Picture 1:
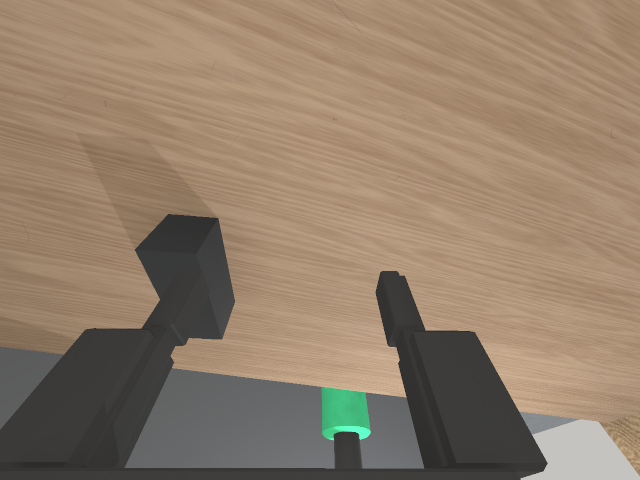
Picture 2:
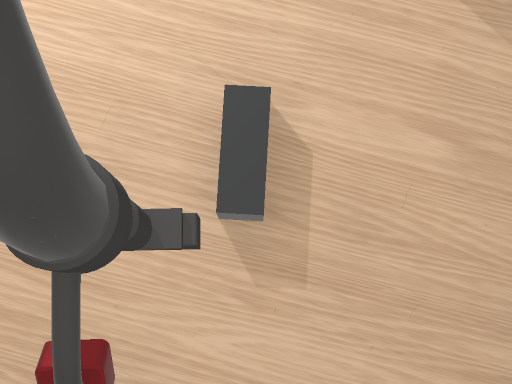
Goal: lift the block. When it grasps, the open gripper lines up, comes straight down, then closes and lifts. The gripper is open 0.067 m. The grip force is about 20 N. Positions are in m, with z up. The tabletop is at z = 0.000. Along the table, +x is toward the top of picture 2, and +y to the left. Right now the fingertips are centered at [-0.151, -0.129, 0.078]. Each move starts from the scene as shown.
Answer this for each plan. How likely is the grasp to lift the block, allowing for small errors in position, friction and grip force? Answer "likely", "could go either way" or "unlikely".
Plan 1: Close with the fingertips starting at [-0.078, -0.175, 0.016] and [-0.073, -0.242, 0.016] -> likely
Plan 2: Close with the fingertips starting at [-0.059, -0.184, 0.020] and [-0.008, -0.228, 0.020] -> unlikely
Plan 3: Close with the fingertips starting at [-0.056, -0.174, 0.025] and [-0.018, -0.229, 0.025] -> unlikely
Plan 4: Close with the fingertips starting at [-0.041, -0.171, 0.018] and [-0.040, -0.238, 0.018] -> likely
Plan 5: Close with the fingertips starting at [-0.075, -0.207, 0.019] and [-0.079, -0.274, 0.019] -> unlikely
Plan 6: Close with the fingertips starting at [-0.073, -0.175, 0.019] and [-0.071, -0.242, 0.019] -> likely
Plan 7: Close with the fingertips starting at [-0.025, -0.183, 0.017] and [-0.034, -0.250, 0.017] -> could go either way
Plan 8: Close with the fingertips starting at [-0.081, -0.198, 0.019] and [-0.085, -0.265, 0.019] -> unlikely
